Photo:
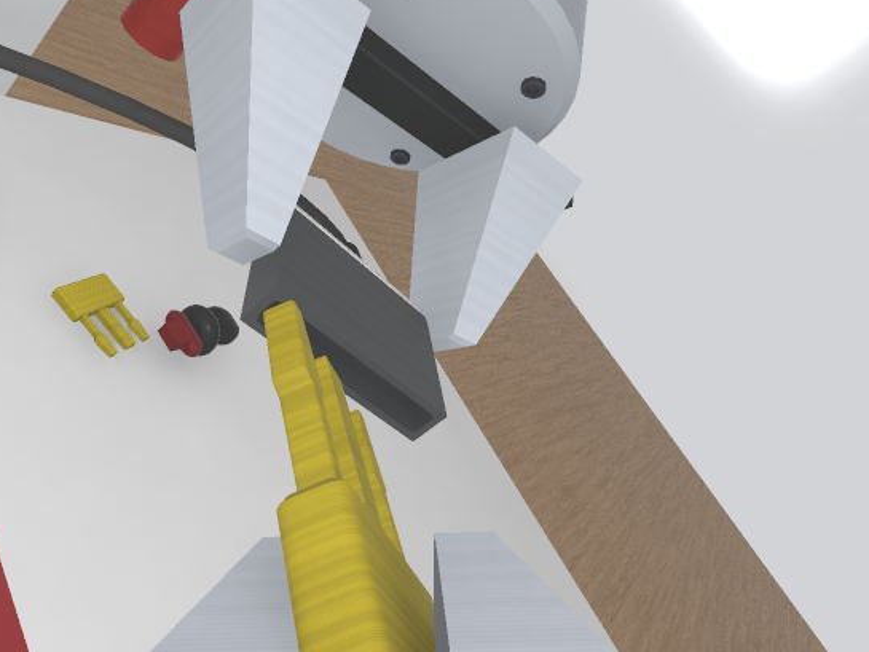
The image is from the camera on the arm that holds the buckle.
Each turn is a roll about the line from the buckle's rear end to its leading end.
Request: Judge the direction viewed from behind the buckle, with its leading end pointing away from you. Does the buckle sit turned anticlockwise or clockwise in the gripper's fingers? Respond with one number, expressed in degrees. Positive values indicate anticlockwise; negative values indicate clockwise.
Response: 15

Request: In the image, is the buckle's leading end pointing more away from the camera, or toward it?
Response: away

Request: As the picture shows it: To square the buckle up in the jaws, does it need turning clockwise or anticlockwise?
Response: clockwise
